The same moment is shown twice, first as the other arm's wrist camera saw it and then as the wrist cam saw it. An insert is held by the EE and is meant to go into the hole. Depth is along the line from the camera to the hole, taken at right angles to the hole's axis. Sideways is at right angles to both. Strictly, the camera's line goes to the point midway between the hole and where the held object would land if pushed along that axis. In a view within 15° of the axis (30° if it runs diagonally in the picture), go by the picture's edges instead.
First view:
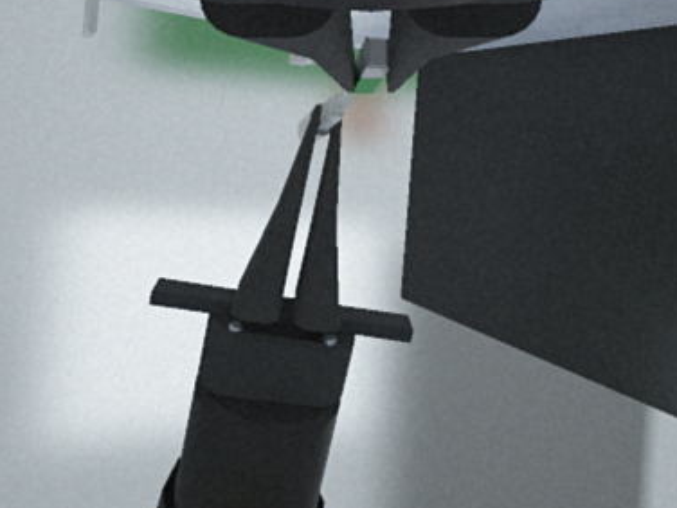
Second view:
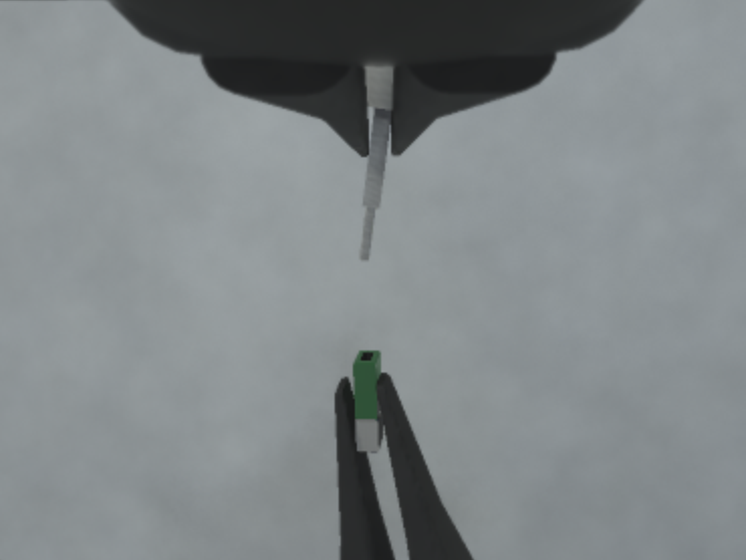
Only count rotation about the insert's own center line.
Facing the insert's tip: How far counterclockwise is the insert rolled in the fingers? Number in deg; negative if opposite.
0
